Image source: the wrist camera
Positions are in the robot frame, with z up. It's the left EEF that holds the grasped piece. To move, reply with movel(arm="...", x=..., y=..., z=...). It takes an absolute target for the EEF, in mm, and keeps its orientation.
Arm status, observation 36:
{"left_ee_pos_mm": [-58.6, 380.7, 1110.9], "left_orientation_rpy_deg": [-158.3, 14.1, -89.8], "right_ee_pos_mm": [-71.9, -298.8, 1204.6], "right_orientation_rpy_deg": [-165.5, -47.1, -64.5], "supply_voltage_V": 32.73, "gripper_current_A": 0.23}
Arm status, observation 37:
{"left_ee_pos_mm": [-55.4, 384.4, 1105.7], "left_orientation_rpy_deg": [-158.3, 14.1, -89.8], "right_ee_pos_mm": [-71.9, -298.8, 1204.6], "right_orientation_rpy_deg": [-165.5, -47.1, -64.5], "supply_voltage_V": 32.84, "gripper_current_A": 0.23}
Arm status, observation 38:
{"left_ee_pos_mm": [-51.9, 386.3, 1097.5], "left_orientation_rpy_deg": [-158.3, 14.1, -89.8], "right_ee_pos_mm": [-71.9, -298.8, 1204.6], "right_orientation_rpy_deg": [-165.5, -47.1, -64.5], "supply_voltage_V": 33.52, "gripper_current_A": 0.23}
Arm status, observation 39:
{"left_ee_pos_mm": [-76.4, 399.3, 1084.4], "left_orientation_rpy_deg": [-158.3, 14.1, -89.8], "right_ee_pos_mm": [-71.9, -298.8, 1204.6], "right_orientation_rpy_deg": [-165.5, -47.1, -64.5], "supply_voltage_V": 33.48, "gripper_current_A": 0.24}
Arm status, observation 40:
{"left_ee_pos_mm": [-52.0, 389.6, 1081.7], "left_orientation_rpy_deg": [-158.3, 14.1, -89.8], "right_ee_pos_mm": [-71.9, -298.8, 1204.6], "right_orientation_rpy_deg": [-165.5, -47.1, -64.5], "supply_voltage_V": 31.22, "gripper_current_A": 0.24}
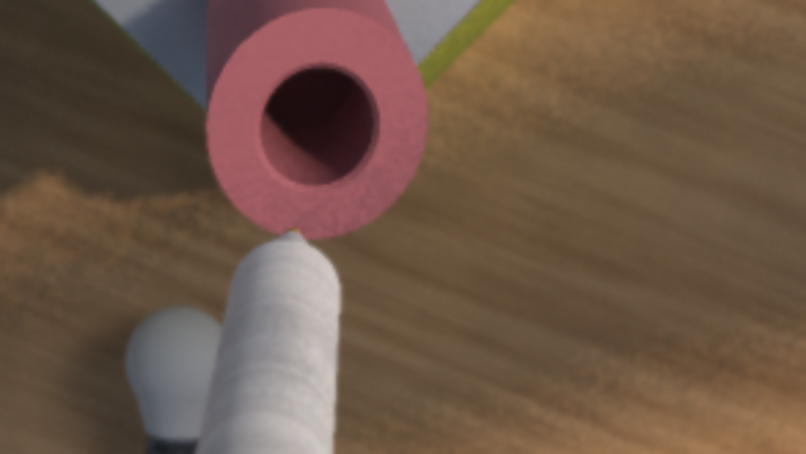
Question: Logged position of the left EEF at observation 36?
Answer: [-58.6, 380.7, 1110.9]
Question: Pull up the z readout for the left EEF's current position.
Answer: 1081.7 mm
